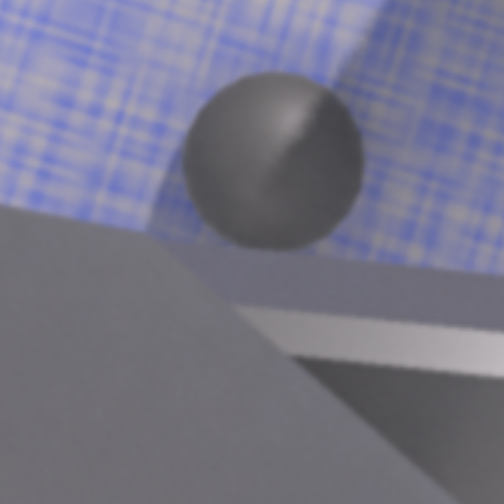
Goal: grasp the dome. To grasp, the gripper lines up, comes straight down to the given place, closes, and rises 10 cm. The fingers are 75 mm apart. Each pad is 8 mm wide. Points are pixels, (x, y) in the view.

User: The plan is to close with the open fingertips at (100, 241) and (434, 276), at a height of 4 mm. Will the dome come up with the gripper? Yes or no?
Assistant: No
